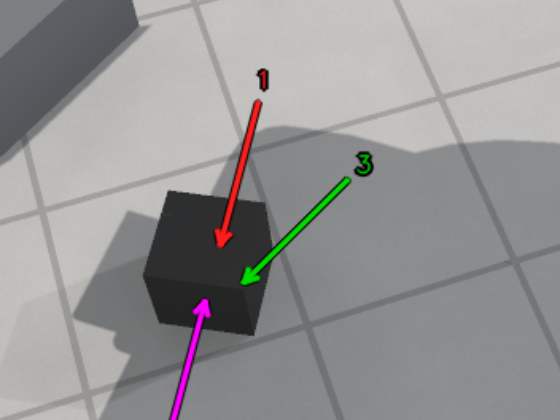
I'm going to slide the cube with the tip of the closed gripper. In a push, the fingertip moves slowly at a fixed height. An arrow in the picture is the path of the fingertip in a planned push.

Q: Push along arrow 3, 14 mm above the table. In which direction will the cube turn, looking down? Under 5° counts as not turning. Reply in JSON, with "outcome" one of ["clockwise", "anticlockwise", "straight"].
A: {"outcome": "clockwise"}
